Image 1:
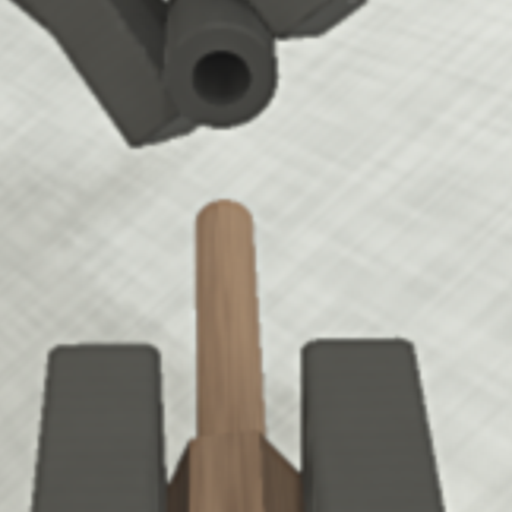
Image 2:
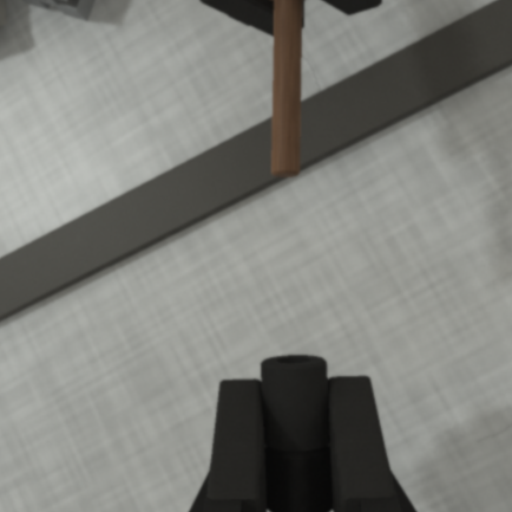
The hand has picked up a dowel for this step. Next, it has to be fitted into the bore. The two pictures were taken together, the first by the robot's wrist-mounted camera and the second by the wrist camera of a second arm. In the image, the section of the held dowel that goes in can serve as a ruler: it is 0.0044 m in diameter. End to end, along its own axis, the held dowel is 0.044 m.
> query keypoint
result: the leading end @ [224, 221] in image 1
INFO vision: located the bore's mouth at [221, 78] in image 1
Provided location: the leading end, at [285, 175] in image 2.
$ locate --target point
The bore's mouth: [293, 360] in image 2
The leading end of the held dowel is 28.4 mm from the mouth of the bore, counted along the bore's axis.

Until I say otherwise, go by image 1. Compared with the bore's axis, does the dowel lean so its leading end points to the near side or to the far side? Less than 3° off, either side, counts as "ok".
near side
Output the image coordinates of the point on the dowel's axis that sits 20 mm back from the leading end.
[229, 389]
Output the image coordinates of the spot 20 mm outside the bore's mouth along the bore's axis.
[223, 173]
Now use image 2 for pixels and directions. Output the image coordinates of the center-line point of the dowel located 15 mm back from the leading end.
[287, 78]
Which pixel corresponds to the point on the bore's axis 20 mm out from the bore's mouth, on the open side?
[287, 230]
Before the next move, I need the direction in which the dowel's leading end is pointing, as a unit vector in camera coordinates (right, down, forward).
[-0.02, 1.00, -0.05]
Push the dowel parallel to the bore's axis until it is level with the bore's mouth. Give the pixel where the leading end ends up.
[293, 360]
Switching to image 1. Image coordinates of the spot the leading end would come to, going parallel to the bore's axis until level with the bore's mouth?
[221, 78]
